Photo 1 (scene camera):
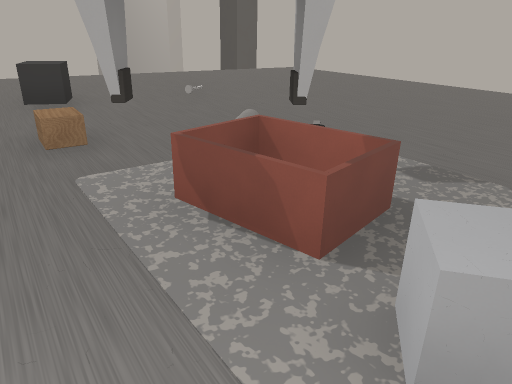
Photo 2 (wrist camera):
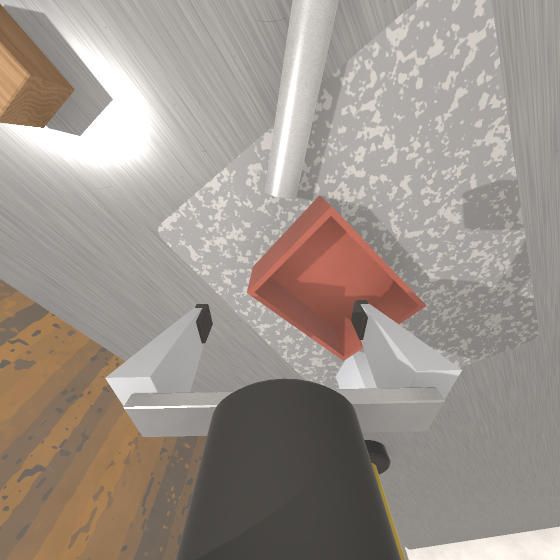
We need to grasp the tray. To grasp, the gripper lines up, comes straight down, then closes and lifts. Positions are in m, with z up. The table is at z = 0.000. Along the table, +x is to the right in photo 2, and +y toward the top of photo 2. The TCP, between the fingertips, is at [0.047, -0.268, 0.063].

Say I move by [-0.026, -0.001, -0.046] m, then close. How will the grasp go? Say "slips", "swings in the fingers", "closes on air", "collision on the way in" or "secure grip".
secure grip
